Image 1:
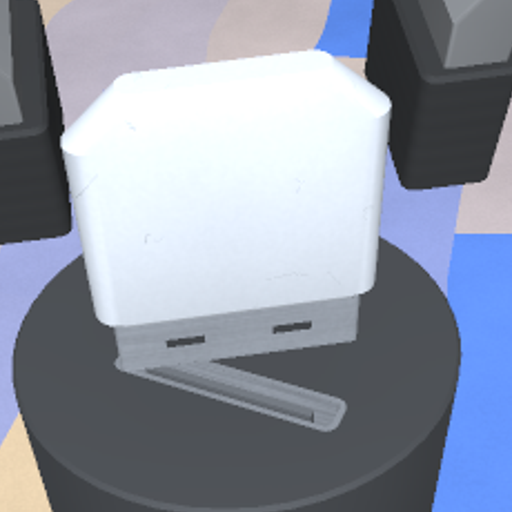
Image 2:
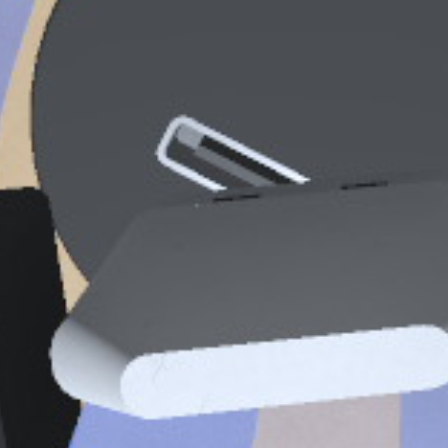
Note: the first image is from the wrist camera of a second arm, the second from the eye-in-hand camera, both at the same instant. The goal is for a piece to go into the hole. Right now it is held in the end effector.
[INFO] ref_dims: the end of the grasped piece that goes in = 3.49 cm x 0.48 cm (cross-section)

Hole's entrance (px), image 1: (226, 384)
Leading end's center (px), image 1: (237, 346)
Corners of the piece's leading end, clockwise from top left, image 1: (120, 350), (350, 320), (357, 341), (122, 373)
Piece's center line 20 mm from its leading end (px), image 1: (231, 234)
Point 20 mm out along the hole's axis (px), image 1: (219, 279)
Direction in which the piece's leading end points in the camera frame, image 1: [0.07, 0.64, 0.77]
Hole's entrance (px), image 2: (289, 198)
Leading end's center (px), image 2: (303, 200)
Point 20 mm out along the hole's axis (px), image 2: (281, 254)
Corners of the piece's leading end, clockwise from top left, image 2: (161, 195), (439, 167), (443, 205), (164, 234)
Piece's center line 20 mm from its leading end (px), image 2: (298, 260)
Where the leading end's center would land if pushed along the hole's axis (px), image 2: (304, 186)
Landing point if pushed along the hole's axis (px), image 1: (239, 375)
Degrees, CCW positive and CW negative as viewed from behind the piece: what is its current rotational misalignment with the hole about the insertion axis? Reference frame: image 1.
32.7°
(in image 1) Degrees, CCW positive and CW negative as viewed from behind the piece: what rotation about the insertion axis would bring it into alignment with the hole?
-32.7°
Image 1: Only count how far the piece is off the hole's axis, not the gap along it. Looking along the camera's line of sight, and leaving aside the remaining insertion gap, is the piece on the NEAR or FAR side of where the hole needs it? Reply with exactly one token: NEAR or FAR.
FAR
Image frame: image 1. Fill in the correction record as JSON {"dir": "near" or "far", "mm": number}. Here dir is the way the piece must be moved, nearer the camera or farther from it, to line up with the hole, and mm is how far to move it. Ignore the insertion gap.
{"dir": "near", "mm": 1.6}
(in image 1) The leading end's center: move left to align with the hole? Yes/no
Yes
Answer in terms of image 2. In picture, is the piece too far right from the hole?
Yes
